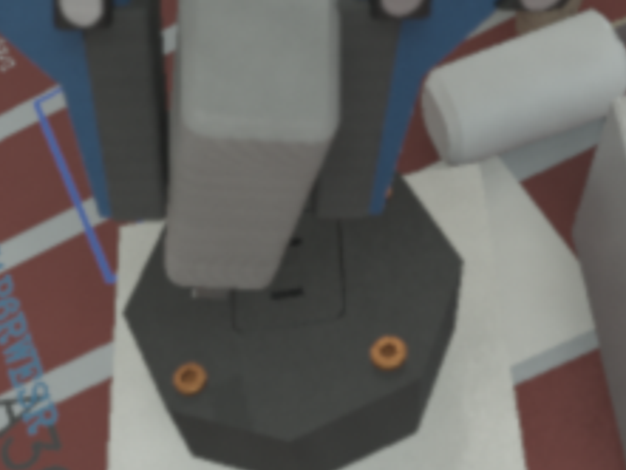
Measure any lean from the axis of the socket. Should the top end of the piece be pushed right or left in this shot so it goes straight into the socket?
Left.

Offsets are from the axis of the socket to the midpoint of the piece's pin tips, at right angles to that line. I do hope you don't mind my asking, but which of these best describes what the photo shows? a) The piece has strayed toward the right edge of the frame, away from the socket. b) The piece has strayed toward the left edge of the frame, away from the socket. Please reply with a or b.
b

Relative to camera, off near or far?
Near

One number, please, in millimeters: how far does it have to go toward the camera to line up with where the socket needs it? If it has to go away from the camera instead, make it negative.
-6.3 mm

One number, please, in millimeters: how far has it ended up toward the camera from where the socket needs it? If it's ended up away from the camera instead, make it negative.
+6.3 mm

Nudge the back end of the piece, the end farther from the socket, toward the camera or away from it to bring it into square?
Away from it
